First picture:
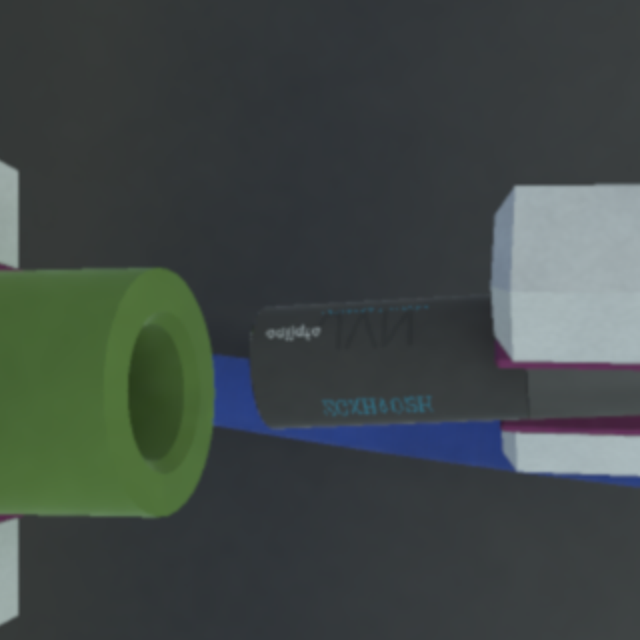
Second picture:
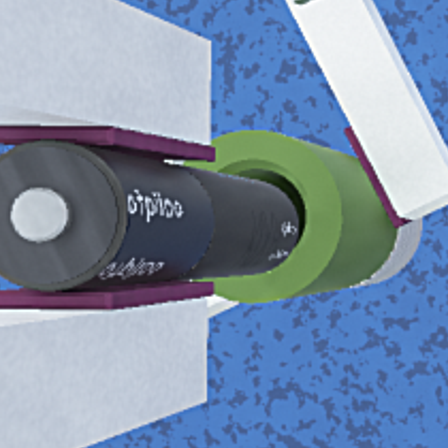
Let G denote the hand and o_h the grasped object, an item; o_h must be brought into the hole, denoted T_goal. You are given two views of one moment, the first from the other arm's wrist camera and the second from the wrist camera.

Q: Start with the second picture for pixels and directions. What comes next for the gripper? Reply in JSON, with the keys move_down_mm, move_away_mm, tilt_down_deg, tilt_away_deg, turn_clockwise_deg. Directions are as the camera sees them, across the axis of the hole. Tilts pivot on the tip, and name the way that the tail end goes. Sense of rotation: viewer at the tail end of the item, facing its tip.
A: {"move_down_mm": -1.7, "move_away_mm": 4.2, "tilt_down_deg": 1, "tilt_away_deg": 2, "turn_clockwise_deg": 0}

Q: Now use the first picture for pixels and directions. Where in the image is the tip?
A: (267, 368)

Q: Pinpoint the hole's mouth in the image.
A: (167, 392)

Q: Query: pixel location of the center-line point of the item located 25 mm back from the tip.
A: (480, 358)

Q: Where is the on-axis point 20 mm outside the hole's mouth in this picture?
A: (337, 392)

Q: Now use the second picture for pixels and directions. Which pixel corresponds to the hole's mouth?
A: (253, 216)

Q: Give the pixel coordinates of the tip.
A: (250, 227)

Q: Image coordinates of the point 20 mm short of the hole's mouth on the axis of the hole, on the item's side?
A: (192, 212)

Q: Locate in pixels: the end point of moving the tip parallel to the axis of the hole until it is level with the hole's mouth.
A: (279, 228)

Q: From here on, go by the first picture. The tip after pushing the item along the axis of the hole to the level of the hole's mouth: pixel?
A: (180, 368)

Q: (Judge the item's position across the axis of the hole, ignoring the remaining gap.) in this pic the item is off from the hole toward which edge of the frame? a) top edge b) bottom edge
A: a

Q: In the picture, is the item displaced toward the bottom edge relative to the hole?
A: No

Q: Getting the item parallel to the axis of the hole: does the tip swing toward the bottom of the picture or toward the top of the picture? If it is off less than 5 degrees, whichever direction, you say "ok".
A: ok

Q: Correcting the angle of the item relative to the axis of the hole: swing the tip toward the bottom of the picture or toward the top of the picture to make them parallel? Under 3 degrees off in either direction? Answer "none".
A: none
